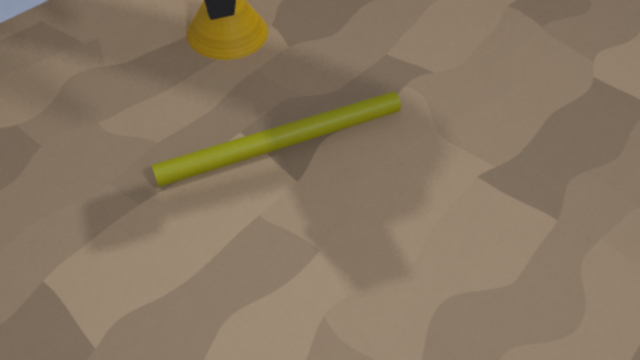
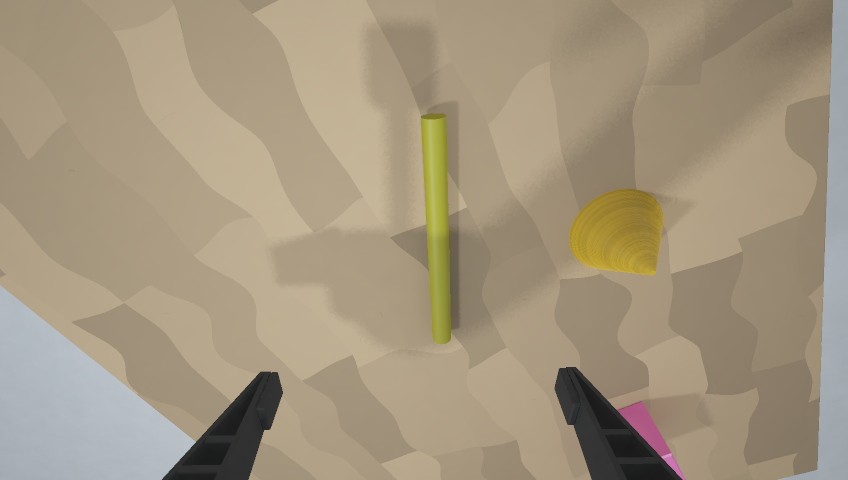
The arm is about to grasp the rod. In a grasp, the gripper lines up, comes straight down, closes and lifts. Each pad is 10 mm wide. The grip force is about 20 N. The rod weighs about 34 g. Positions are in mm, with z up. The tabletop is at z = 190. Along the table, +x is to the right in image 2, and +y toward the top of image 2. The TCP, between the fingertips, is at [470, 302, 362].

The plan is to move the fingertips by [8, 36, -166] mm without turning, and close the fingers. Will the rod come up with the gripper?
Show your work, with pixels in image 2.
Open fingertips: [357, 136] and [499, 135]
Their height above the table: 6 mm
Way in: clear.
The fingers overlap it by 10 mm from their tips.
Width at the pads: 16 mm
Once gripped, the pads press on it head-on.
Weight: about 34 g
Center of mass: [438, 244], 80 mm horizontally from the middle of where it's gripped
The pads can hold that.
Answer: Yes.

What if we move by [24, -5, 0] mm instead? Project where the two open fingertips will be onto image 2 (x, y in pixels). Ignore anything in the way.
[353, 390] and [622, 386]

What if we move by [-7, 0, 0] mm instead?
[259, 382] and [535, 378]

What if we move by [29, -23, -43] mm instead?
[380, 339] and [581, 336]
